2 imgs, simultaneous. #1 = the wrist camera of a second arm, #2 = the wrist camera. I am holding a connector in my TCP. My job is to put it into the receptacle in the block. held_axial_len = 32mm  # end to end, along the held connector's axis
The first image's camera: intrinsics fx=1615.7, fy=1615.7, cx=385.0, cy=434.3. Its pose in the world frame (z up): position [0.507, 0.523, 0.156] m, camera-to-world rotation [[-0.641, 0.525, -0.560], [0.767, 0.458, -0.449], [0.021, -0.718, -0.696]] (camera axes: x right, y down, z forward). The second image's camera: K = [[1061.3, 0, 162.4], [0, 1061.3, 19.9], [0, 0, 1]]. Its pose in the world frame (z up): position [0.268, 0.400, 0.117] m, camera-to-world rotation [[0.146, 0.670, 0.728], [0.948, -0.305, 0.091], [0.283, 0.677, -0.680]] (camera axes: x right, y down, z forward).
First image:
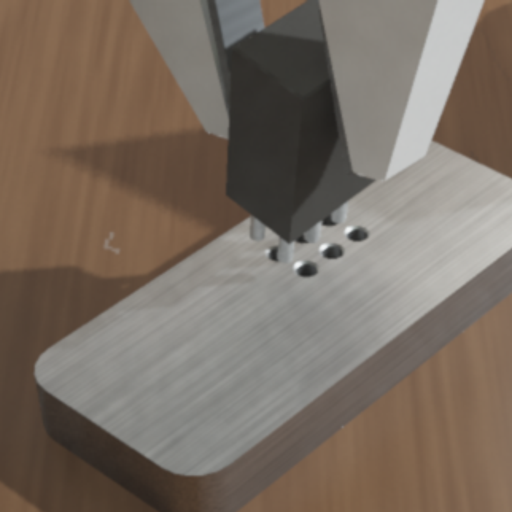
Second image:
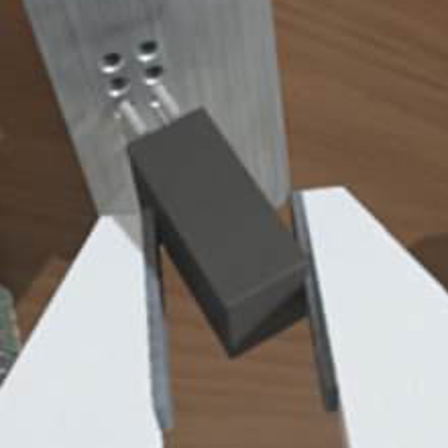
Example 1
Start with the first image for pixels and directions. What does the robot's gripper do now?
Tilt the connector's rear end 5 degrees to the left and 11 degrees away from the viewer, pivoting on its tip. Shift the connector 3 mm to the right and 2 mm away from the viewer. Then push it straight in.
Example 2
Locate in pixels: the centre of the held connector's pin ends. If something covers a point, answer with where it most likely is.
[298, 226]
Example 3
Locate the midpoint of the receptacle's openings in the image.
[317, 243]
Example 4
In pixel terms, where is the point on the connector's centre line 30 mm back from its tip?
[315, 53]
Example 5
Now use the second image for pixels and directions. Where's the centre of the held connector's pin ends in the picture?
[144, 118]
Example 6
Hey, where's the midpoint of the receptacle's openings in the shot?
[136, 80]
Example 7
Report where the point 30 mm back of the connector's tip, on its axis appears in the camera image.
[260, 298]
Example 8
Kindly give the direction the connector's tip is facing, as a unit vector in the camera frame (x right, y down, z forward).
[-0.47, -0.66, 0.58]
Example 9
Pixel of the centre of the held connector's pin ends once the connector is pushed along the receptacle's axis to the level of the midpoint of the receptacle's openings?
[135, 96]
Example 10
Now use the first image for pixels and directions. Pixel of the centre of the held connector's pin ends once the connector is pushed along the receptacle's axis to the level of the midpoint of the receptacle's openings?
[298, 252]
